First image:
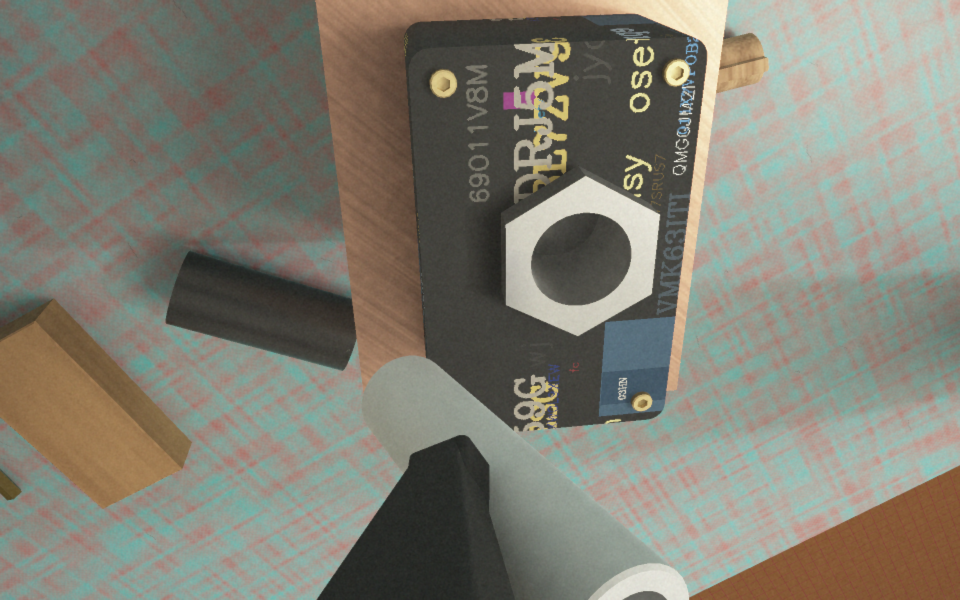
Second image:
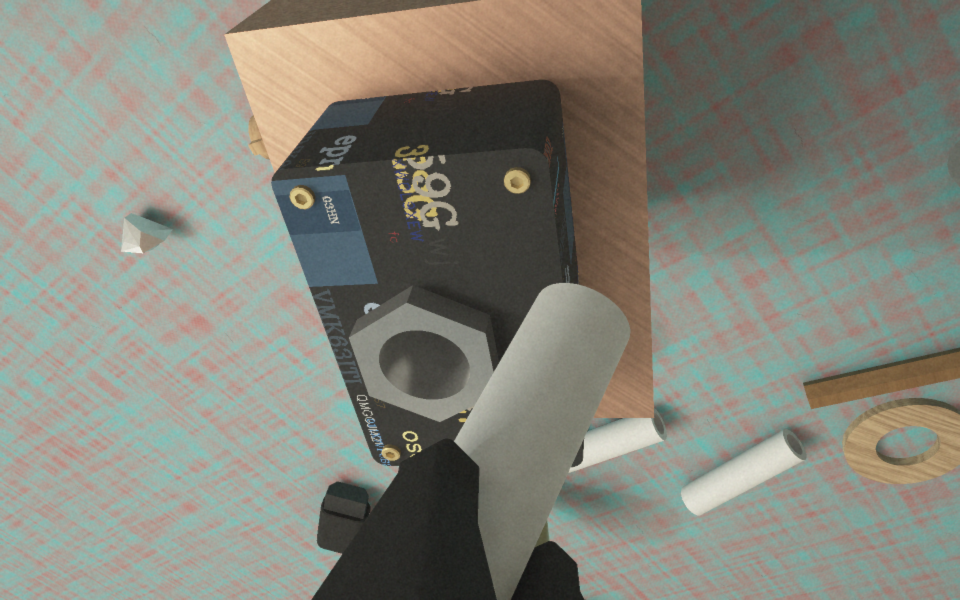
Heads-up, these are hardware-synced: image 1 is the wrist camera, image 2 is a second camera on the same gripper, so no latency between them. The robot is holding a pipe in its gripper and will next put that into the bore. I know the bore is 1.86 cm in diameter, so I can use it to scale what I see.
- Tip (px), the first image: (406, 399)
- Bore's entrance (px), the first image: (581, 260)
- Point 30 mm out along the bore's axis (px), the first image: (631, 349)
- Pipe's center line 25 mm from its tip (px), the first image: (467, 464)
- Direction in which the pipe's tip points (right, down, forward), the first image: [-0.45, -0.26, 0.85]
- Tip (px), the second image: (582, 319)
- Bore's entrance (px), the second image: (424, 366)
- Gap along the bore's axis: 11 mm
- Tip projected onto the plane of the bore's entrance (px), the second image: (584, 280)
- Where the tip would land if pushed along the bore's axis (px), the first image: (404, 365)

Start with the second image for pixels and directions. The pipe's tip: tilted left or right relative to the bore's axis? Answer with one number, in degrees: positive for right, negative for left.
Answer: 16

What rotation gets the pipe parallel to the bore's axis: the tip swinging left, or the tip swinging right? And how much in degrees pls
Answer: 16 degrees left

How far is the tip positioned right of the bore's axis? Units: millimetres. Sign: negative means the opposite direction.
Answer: 26

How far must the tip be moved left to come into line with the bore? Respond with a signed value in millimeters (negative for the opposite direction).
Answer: 26

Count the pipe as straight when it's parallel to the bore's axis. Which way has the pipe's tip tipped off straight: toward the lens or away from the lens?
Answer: Toward the lens, by 16°.

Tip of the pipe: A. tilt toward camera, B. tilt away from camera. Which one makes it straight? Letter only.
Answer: B

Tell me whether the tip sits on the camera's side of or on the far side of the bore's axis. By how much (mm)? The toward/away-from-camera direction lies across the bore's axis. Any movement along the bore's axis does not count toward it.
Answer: 28 mm to the camera's side

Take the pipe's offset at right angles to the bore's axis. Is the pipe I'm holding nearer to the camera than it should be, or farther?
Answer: It's nearer than it should be.
